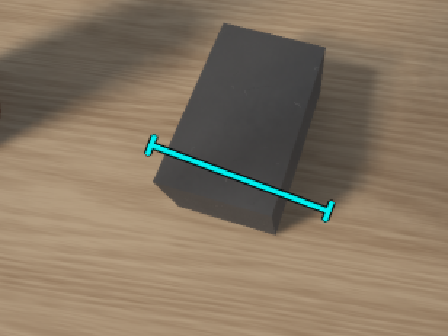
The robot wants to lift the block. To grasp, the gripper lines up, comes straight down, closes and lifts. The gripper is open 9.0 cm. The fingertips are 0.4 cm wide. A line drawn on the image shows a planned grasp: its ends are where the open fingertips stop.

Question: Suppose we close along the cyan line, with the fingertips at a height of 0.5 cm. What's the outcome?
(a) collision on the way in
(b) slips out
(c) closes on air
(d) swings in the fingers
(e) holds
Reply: e
